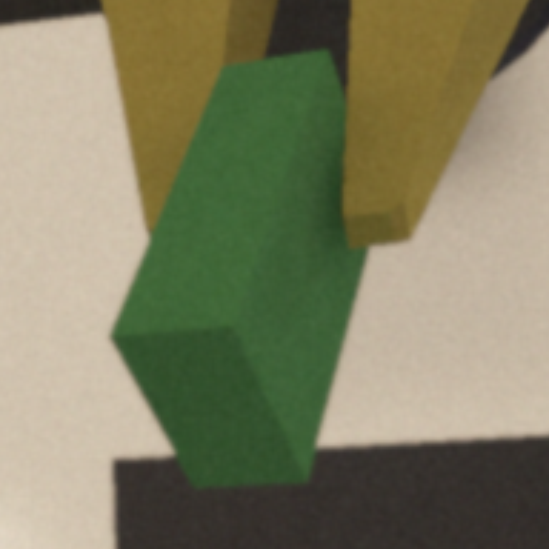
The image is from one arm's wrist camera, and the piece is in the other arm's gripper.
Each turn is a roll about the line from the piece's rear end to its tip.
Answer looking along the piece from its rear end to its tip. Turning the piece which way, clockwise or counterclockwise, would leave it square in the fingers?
Counterclockwise
